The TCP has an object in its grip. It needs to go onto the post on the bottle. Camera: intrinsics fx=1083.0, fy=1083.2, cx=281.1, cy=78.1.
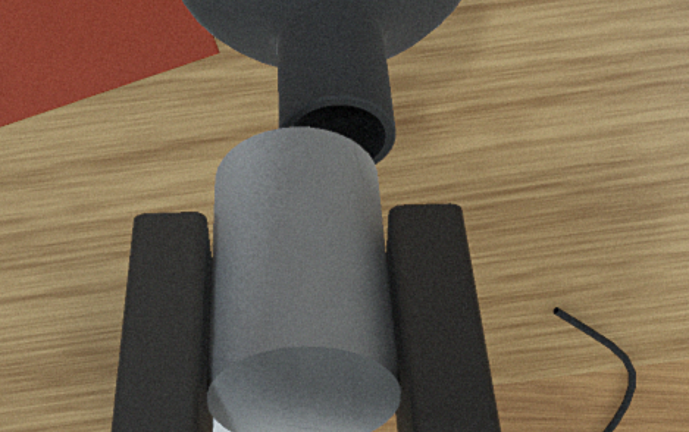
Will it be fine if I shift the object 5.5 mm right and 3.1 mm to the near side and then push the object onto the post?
Yes. It's already straight, so go ahead.

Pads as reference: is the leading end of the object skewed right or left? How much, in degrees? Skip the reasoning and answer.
0 degrees
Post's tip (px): [337, 138]
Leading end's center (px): [296, 181]
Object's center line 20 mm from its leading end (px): [301, 315]
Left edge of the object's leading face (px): [215, 185]
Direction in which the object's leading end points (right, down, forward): [-0.02, -0.69, 0.72]
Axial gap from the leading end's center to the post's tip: 4.2 mm
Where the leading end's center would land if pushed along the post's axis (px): [295, 157]
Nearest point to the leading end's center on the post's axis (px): [339, 163]
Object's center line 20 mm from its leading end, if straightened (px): [301, 315]
